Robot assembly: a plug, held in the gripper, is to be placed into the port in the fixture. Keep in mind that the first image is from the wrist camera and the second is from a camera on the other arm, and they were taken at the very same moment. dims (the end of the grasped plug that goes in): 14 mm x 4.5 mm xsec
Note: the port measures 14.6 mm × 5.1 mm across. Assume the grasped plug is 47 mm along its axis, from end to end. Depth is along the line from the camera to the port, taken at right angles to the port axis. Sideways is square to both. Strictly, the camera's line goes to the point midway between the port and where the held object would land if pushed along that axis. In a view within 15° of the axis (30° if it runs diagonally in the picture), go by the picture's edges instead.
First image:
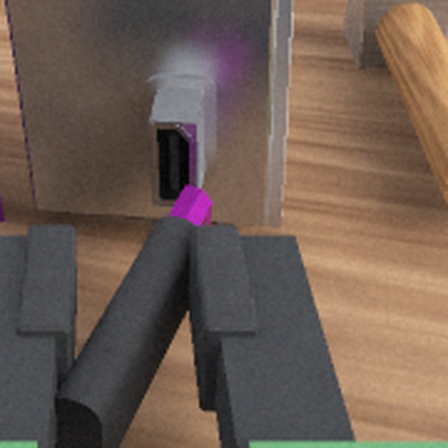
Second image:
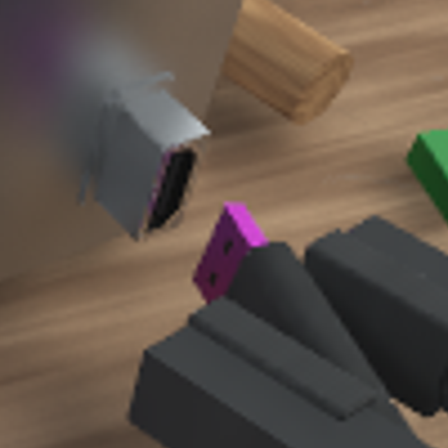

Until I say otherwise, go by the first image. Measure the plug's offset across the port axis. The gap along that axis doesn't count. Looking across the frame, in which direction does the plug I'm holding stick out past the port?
To the right.
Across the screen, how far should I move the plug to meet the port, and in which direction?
6 mm to the left
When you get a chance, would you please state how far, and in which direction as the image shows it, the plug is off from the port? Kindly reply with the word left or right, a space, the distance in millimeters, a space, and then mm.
right 6 mm
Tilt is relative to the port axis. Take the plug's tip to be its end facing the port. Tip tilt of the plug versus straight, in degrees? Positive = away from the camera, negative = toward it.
-2°
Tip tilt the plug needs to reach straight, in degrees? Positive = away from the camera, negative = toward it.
+2°
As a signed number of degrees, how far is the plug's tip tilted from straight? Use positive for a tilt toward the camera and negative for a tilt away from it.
+2°
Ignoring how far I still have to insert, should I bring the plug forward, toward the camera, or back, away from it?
I should bring it forward.
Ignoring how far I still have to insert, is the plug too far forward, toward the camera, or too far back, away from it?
It's too far back.
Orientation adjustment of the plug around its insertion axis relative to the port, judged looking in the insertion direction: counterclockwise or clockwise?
counterclockwise
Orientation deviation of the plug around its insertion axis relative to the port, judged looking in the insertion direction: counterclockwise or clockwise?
clockwise
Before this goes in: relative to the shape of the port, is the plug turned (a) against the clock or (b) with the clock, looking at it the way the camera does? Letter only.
b
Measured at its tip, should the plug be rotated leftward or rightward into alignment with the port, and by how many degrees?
Leftward, 12°
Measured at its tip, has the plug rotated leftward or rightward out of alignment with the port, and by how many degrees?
Rightward, 12°
